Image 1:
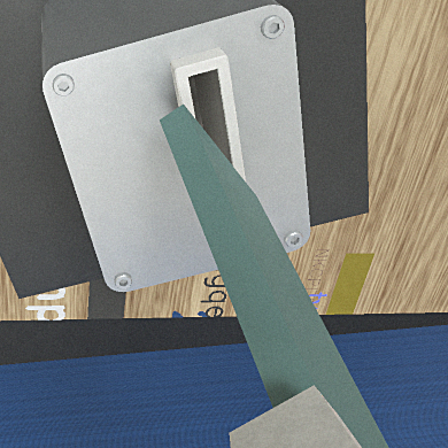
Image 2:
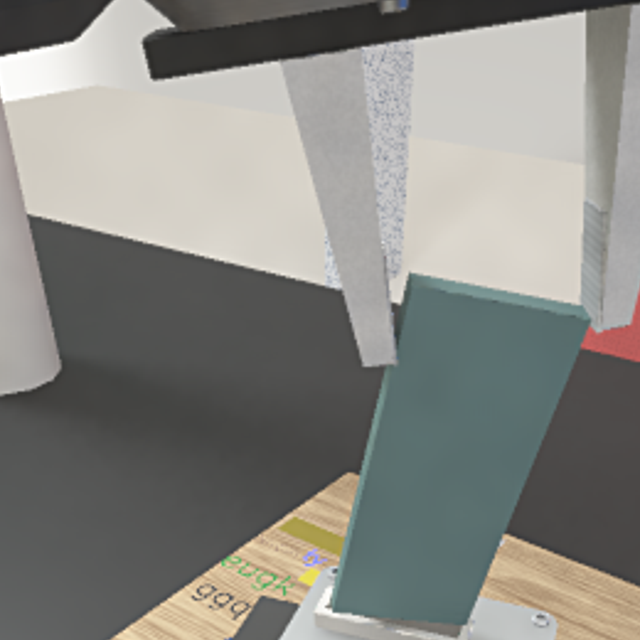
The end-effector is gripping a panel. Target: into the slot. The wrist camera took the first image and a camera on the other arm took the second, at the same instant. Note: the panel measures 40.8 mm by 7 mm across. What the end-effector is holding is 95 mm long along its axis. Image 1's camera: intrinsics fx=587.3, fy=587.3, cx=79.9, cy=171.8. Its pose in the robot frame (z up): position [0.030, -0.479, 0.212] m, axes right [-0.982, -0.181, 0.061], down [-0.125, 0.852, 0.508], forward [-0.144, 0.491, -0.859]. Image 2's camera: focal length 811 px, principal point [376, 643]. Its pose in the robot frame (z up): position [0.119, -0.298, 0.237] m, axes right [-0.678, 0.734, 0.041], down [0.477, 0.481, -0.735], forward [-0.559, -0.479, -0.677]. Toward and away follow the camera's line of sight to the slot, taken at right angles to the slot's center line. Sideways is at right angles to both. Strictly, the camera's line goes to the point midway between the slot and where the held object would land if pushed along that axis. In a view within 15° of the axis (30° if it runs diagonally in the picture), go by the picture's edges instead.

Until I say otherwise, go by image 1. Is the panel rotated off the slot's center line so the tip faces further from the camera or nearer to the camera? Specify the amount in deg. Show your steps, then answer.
Tip at [211, 160]
50 mm back along its center line: [286, 320]
If it were straight, that would be at [278, 292]
The difference has a component of 32.8 px further from the camera
At about 3.72 px/mm, that's 32.8 / 3.72 = 8.8 mm
Its back end leans asin(8.8 / 50) = 10° that way, so its tip points nearer to the camera
=> nearer, 10 deg
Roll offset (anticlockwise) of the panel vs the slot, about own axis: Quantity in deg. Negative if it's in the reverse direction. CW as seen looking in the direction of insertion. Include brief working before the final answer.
Across its tip, its midline runs from [199, 167] to [222, 153]
Matched to the slot, that would run from [198, 163] to [224, 156]
So it's rolled about 23° anticlockwise
=> 23
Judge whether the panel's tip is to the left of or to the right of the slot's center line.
left
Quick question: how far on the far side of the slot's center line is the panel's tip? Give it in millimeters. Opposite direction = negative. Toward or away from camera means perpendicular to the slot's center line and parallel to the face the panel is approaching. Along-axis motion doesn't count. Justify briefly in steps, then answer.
Image 1: tip at [211, 160], slot at [214, 144]
Image 2: tip at [399, 611], slot at [393, 615]
Let g be the gap along the axis, d the offset away from image 1's camera, and s the offset to the right in image 1
s ≈ -2.7 mm
In image 1 it looks 3.1 mm out along the axis: 0.53 g + 0.85 d + 0.01 s = 3.1
In image 2 it looks 1.1 mm out along the axis: 0.76 g + 0.02 d + 0.65 s = 1.1
Solving: g = 3.7 mm, d = 1.4 mm
=> 1.4
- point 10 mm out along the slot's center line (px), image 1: [225, 163]
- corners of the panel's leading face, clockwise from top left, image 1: [158, 119], [183, 103], [256, 195], [234, 208]
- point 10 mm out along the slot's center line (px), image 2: [395, 589]
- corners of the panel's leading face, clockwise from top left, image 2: [330, 597], [462, 610], [466, 626], [332, 613]
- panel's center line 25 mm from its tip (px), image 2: [420, 546]
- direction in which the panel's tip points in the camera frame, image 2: [-0.22, 0.70, 0.69]
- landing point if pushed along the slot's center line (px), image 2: [398, 621]
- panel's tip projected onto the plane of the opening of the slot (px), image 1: [207, 153]
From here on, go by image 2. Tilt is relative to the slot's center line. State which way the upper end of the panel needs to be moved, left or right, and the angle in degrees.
Left, 10 degrees
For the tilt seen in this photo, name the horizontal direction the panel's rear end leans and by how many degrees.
Right, 10°
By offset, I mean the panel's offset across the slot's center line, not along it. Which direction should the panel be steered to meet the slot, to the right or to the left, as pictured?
It should be steered to the left.
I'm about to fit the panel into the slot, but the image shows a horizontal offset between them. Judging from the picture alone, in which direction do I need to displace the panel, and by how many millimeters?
Left, 1.4 mm.
